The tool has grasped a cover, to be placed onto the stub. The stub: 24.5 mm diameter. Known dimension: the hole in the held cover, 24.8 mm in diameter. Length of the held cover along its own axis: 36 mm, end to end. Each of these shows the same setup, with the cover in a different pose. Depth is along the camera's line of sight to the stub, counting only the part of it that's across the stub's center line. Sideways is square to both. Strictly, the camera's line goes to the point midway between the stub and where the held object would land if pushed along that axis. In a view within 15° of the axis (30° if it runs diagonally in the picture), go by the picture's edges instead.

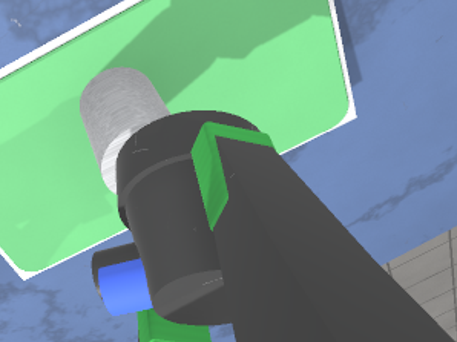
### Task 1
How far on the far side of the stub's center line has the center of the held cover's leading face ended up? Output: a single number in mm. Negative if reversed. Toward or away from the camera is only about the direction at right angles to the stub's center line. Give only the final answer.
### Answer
-4.3
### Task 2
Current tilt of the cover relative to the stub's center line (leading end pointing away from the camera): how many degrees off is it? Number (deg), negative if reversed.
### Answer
-10.3
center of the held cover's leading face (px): (190, 163)

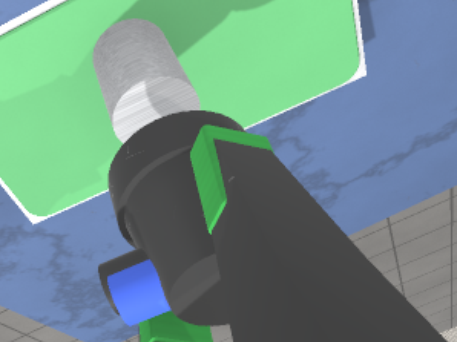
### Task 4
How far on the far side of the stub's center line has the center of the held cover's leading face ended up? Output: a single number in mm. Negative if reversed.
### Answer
0.0
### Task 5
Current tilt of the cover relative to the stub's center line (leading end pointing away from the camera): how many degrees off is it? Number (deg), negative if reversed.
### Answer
0.0
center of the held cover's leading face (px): (180, 171)

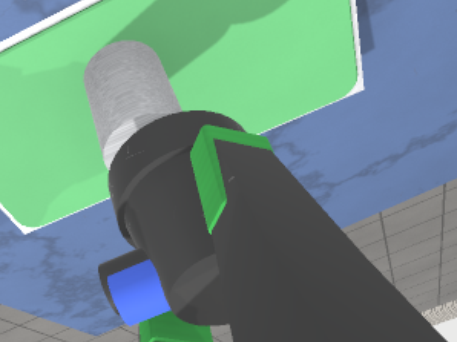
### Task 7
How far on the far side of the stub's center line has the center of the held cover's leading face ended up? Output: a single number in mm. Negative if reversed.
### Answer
-4.2
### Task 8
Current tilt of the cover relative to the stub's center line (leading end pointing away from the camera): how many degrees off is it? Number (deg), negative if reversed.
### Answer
4.1
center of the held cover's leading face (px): (180, 171)

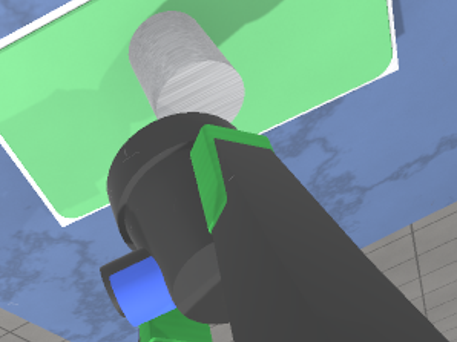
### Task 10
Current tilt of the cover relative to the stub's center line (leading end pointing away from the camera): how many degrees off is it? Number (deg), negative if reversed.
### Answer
2.4
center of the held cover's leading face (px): (178, 176)

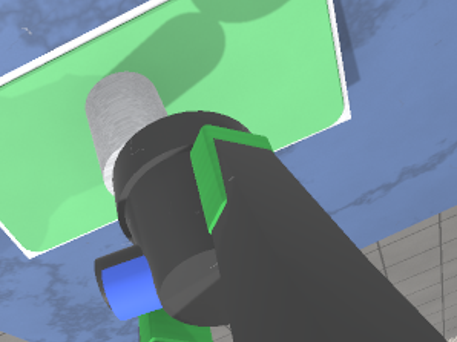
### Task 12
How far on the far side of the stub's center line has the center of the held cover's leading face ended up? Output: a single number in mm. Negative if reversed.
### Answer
-12.5
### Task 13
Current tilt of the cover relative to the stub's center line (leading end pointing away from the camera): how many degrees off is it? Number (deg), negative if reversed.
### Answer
2.6
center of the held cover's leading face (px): (185, 172)

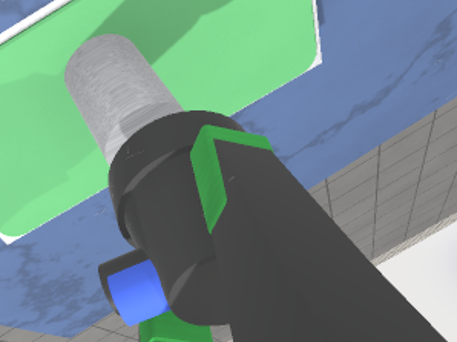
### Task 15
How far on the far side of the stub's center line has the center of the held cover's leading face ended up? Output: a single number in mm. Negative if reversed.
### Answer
-2.7
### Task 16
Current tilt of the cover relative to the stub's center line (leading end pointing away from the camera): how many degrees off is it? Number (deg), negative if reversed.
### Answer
9.0
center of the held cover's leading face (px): (180, 171)

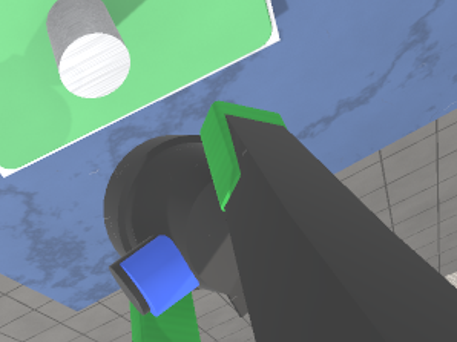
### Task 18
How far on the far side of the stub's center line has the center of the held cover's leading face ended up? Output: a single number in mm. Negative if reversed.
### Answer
3.6
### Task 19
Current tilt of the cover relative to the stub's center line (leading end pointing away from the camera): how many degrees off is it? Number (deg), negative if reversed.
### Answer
31.0
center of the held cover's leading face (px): (172, 206)

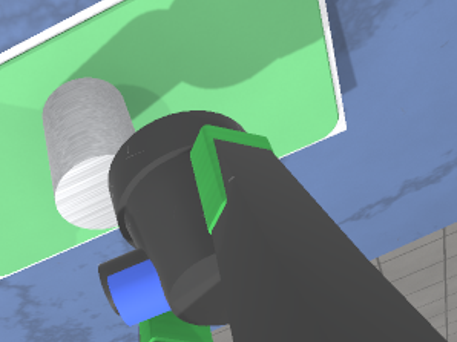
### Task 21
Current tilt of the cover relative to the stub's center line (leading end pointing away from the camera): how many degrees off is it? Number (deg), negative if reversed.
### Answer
0.0
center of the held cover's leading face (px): (180, 171)
